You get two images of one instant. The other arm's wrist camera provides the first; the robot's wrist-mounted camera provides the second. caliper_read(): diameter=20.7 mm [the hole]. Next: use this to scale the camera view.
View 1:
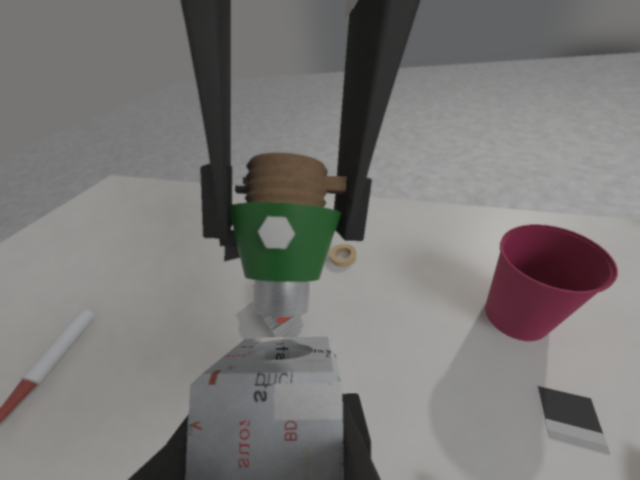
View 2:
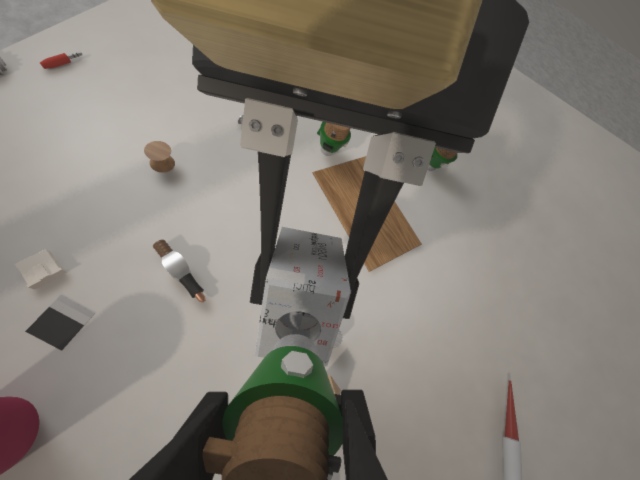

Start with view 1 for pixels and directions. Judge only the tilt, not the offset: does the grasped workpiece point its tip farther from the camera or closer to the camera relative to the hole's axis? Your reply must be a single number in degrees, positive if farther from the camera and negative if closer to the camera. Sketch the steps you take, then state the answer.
If it were straight, the grasped workpiece would be seen about 84° from end-on
It's seen about 78° from end-on
Its rear end leans 84 - 78 = 6° closer to the camera, so its tip points farther from the camera
Answer: 6
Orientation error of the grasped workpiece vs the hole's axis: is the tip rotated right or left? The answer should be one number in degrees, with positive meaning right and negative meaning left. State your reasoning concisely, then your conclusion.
Tip at (281, 310)
30 mm back along its center line: (285, 219)
If it were straight, that would be at (281, 221)
The difference has a component of 3.7 px right
At about 2.99 px/mm, that's 3.7 / 2.99 = 1.2 mm
Its rear end leans asin(1.2 / 30) = 2° that way, so its tip points left
Answer: -2
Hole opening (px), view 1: (280, 350)
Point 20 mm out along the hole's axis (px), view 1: (281, 287)
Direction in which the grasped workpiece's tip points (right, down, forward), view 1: [-0.04, 1.00, -0.04]
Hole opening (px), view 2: (298, 329)
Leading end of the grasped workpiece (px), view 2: (296, 351)
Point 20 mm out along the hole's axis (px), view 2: (294, 367)
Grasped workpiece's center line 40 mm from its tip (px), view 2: (279, 456)
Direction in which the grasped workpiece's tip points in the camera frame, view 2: [0.03, -0.33, 0.94]
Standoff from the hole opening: 12.6 mm
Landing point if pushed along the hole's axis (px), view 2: (298, 329)
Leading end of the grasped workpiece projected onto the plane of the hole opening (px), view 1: (281, 350)
